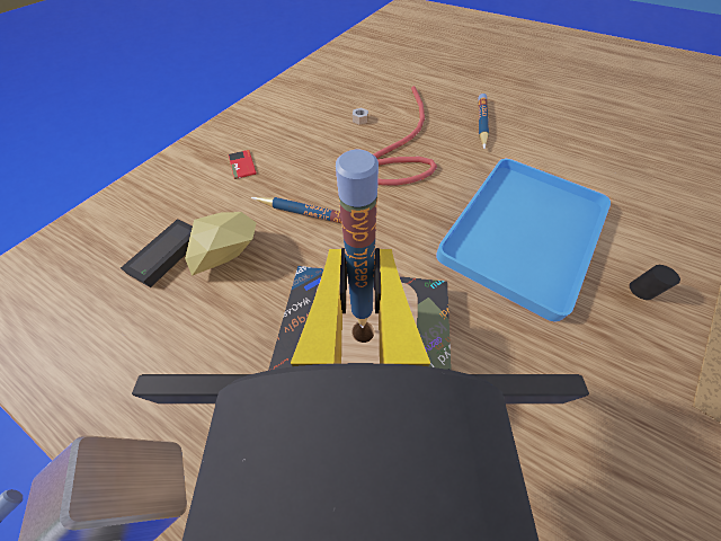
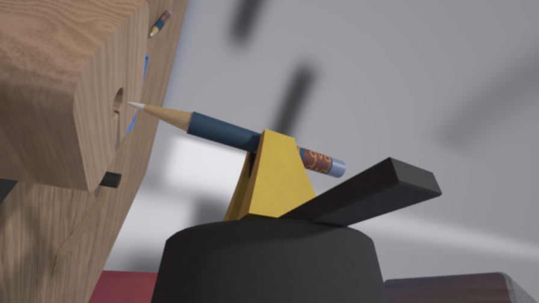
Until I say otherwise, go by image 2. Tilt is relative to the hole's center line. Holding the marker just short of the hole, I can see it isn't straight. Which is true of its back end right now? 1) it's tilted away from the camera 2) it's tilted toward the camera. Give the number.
2
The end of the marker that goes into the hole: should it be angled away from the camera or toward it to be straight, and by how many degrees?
Toward the camera, 2°
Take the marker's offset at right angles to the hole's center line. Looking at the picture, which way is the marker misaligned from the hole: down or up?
Up
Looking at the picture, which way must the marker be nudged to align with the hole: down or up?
Down
